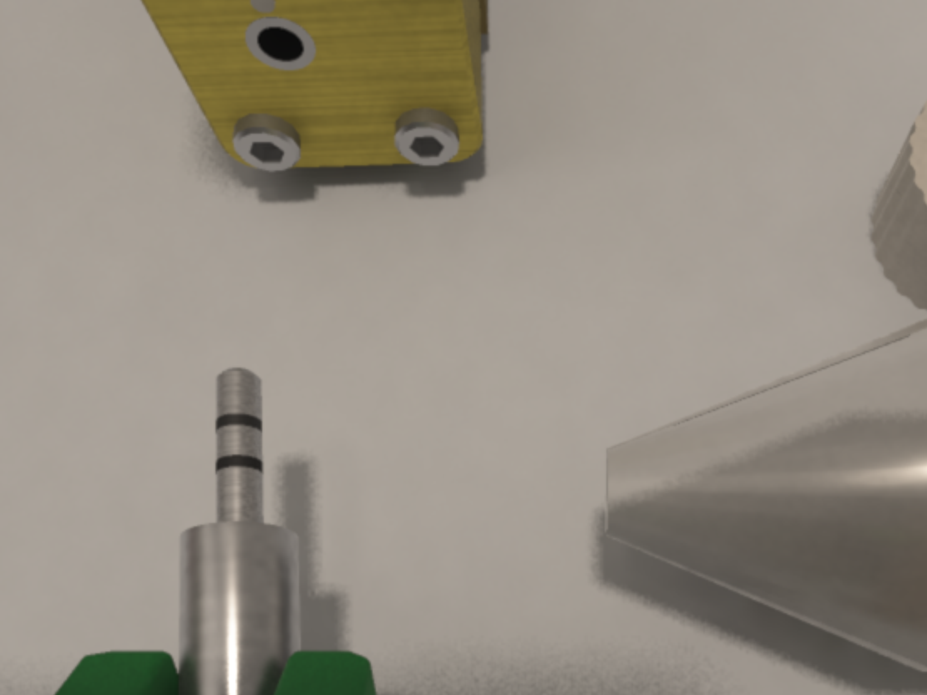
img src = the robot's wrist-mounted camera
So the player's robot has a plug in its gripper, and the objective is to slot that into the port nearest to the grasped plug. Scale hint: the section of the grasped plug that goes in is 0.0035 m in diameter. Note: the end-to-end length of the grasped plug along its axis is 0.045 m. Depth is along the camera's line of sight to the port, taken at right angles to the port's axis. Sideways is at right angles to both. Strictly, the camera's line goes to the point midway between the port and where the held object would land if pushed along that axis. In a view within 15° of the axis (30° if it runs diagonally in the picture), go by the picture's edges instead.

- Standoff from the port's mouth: 32.2 mm
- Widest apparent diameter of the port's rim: 49 px
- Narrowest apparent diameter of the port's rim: 33 px
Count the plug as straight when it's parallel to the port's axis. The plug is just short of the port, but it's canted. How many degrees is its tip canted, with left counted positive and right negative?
+3°
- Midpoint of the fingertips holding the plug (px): [238, 675]
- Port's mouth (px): [280, 44]
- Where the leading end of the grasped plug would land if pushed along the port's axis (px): [254, 45]
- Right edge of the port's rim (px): [303, 49]
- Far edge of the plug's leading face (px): [238, 381]
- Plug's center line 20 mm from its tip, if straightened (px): [227, 613]
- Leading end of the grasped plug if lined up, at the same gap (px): [267, 373]
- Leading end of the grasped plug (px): [238, 374]
